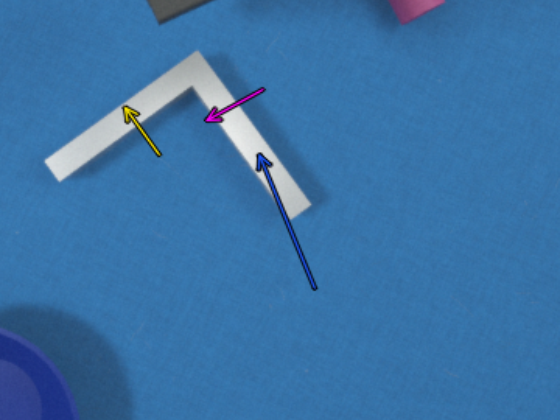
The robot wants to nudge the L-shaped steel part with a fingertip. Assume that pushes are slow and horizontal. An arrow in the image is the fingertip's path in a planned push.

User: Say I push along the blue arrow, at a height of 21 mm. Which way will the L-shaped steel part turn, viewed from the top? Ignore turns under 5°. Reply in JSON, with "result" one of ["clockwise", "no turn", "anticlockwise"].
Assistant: {"result": "anticlockwise"}

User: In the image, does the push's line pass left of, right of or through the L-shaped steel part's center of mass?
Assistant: Right of it

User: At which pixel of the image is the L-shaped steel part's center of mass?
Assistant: (186, 130)

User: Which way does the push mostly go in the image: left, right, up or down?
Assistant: up

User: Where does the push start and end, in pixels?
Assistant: From (314, 288) to (259, 155)
